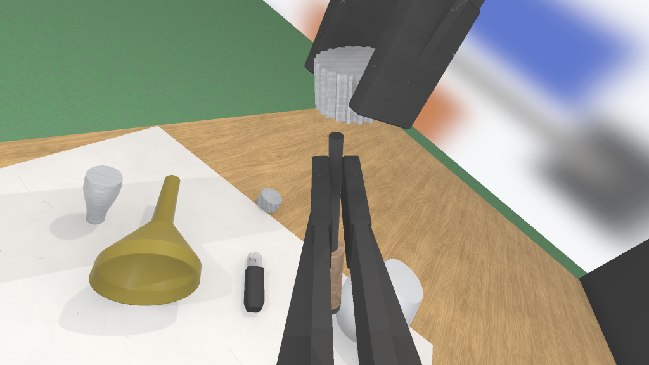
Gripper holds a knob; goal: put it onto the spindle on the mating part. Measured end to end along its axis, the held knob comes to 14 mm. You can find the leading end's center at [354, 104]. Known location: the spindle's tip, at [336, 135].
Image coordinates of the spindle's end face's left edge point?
[328, 135]
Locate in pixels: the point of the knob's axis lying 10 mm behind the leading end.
[357, 73]
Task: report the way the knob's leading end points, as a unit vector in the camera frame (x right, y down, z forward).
[-0.01, 0.76, 0.65]
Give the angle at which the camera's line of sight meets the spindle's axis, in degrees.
58 degrees
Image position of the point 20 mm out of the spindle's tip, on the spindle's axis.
[338, 79]
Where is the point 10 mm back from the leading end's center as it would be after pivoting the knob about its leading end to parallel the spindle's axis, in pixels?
[357, 73]
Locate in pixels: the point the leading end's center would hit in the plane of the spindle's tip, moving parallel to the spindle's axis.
[352, 133]
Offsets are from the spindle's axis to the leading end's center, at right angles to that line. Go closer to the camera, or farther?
Closer.
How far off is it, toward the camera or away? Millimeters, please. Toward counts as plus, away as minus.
-2 mm
